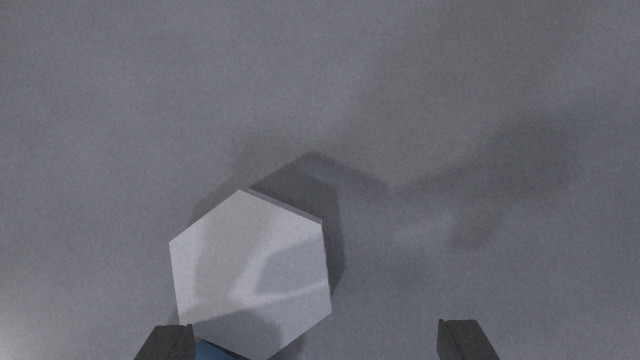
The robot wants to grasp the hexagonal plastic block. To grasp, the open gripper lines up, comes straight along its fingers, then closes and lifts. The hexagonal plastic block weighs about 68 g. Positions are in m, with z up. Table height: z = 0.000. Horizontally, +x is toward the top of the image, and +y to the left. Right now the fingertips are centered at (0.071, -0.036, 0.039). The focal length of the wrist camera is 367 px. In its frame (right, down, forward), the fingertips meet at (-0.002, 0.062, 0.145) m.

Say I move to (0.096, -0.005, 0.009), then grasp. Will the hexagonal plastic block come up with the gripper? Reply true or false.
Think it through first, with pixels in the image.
Open fingertips: (151, 258) and (352, 254)
Their height above the table: 0.009 m
Way in: clear.
The fingers overlap it by 0.011 m from their tips.
Width at the pads: 0.070 m
Once gripped, the pads press on it about 5° from head-on.
Weight: about 68 g
Center of mass: (254, 271)
The pads can hold that.
Answer: true

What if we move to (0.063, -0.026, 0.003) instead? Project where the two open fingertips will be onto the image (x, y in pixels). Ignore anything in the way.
(201, 321) and (394, 318)

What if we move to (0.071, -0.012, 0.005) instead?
(171, 305) and (366, 302)

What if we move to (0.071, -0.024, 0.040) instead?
(163, 340) and (407, 335)

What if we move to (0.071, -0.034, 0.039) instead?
(189, 338) and (432, 334)

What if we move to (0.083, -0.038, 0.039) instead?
(198, 311) and (441, 306)
